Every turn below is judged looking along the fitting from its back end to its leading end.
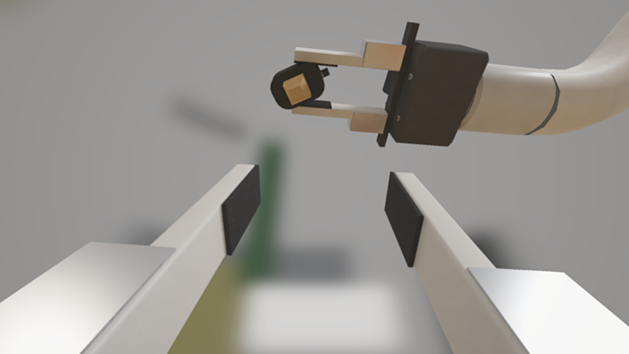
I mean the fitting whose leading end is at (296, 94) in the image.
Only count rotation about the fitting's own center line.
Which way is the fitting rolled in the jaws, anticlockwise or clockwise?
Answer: Clockwise
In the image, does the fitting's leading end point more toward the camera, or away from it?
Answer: Toward
